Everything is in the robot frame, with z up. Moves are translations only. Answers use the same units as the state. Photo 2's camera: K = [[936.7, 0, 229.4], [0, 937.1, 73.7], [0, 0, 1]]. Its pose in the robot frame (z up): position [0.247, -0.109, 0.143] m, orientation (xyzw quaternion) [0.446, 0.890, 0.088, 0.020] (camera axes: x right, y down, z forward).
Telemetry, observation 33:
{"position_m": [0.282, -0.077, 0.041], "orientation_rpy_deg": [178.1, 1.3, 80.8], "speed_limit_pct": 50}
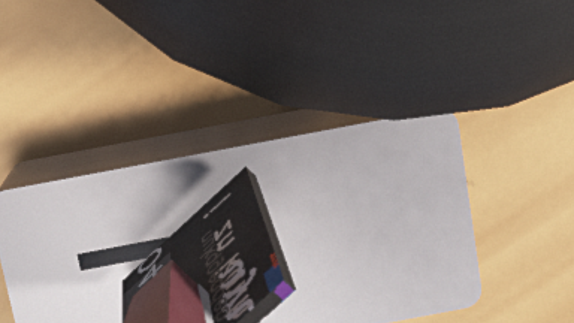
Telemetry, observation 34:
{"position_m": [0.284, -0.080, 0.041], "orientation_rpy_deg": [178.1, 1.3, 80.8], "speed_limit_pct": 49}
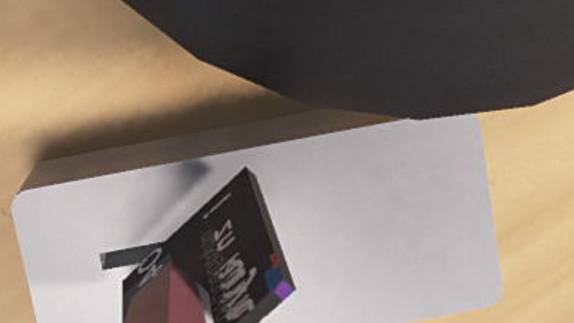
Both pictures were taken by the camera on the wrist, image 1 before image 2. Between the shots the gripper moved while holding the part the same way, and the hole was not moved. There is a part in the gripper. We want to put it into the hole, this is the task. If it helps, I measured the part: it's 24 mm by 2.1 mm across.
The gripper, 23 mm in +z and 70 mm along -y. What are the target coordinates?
[0.284, -0.150, 0.064]
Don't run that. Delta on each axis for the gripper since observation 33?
[0.002, -0.003, 0.000]
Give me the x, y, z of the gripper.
[0.284, -0.080, 0.041]
